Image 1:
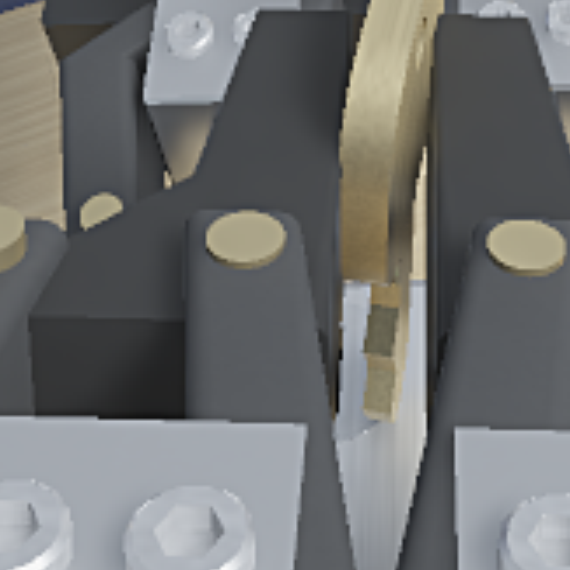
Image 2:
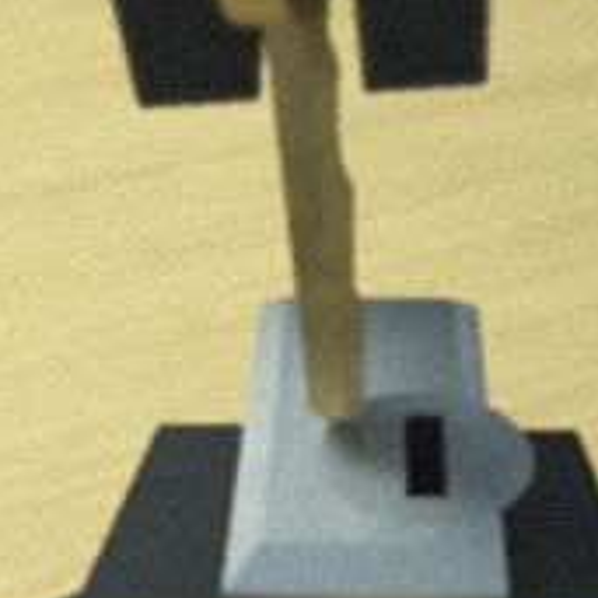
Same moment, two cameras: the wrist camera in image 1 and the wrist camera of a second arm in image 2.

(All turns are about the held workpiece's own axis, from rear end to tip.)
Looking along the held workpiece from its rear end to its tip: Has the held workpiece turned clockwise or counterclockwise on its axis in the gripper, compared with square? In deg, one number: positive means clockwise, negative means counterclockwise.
10

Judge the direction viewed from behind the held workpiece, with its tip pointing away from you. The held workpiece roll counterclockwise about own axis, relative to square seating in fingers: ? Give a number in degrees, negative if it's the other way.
-10

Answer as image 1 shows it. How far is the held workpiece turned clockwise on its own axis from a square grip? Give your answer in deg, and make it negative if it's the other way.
10
